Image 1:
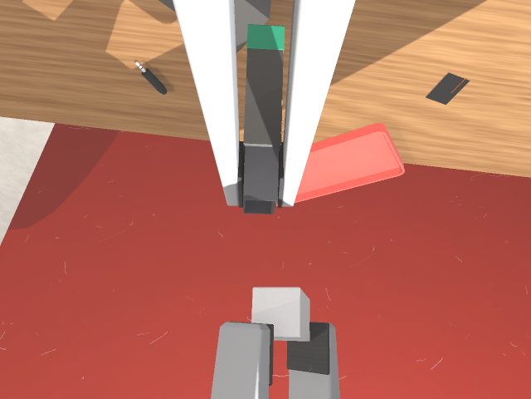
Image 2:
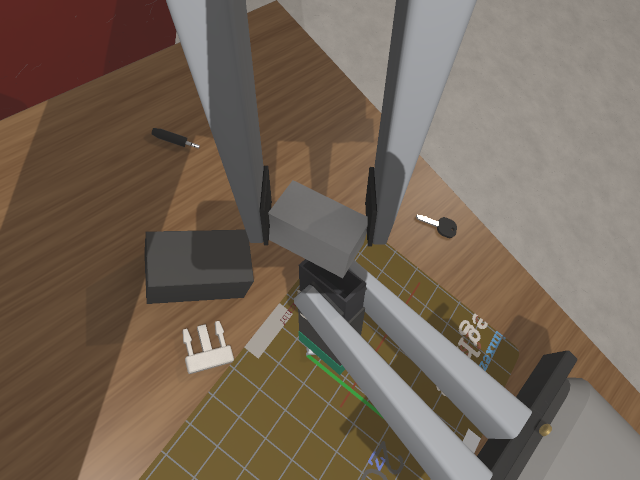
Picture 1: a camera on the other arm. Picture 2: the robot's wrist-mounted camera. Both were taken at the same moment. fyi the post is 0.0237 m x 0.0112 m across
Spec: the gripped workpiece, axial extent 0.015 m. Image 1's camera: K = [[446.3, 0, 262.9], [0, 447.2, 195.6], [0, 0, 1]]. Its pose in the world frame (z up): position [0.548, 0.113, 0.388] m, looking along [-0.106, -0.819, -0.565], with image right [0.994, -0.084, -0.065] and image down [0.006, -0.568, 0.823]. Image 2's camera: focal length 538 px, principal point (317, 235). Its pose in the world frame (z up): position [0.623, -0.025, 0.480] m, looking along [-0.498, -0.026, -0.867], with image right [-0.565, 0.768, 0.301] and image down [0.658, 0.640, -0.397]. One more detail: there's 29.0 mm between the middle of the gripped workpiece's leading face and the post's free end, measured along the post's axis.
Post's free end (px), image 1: (259, 207)
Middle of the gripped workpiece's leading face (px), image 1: (283, 293)
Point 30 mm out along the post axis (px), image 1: (256, 295)
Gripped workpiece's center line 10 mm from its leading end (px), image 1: (282, 324)
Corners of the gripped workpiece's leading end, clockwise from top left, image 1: (252, 286), (300, 287), (309, 298), (269, 298)
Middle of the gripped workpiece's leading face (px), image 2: (315, 241)
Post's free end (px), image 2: (332, 273)
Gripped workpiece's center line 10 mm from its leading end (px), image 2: (318, 224)
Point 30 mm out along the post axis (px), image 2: (334, 223)
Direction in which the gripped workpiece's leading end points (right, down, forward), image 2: [-0.10, 0.54, 0.84]
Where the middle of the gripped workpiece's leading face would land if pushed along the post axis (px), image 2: (315, 289)
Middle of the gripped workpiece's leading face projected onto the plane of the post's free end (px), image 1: (285, 208)
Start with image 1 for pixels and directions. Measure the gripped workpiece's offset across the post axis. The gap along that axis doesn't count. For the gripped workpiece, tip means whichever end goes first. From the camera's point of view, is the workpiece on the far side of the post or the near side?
The far side
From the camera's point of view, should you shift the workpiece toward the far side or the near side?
The near side
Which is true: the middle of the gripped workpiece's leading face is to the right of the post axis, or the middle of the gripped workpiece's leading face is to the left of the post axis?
Right
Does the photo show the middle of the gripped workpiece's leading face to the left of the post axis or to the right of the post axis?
Right
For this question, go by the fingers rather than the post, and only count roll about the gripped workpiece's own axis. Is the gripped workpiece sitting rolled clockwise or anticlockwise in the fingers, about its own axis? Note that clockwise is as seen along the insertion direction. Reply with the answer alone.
Clockwise
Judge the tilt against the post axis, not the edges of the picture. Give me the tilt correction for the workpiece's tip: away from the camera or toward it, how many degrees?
Toward the camera, 6°
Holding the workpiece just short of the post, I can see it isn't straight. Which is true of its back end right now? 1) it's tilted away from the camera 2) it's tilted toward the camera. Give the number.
2
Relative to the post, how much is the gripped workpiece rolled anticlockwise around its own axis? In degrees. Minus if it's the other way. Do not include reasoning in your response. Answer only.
15
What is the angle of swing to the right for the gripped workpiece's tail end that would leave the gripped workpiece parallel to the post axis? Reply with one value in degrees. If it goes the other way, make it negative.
0
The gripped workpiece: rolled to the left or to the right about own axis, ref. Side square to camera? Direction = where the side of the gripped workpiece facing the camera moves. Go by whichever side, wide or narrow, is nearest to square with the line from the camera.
Left
